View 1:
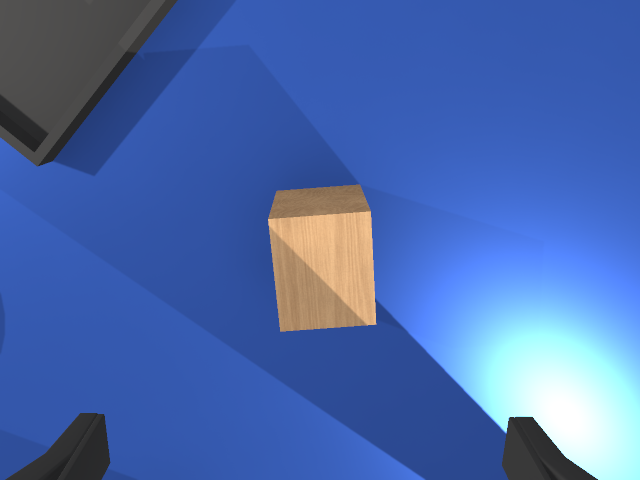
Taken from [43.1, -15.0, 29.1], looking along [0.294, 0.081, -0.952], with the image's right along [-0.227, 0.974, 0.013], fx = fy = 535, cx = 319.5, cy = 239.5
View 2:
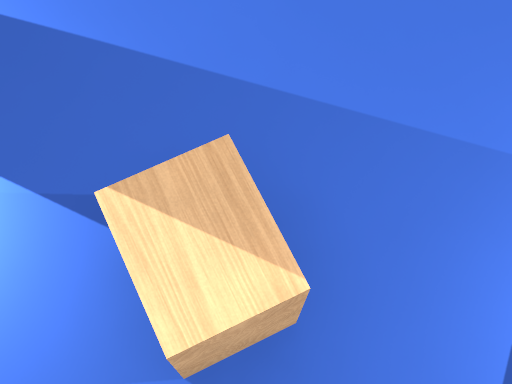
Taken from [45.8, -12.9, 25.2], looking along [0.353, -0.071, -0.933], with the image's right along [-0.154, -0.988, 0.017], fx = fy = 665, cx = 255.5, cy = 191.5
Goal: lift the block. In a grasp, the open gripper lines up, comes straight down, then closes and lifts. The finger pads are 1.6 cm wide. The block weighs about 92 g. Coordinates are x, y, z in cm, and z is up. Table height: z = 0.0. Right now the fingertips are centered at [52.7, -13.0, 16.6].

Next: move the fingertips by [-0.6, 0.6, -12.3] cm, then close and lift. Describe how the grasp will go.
It's held firmly, and lifts cleanly.

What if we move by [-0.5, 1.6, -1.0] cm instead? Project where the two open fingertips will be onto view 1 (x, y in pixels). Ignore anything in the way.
[178, 413] and [550, 416]

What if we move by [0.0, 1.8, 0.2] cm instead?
[170, 454] and [567, 457]
